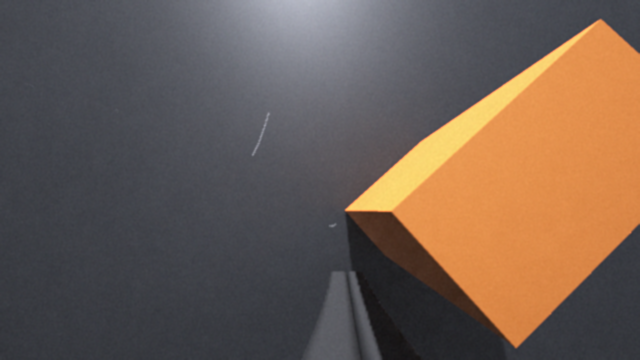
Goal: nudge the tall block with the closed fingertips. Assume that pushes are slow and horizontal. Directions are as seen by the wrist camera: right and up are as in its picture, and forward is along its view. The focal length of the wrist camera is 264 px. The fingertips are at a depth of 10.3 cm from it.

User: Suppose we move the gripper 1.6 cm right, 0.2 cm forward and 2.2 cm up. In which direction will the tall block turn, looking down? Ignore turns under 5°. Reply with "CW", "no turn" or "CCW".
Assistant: no turn
